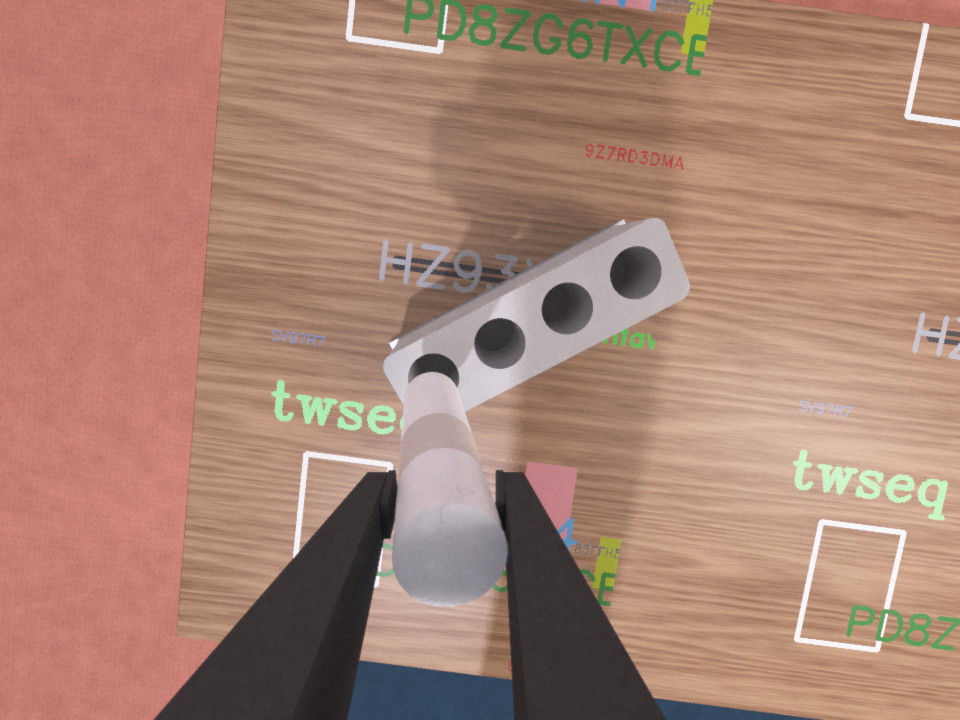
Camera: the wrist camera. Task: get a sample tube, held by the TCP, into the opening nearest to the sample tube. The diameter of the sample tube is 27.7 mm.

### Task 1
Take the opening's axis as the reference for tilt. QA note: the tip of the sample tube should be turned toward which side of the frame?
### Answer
Right

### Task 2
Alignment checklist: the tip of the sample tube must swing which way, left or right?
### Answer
right
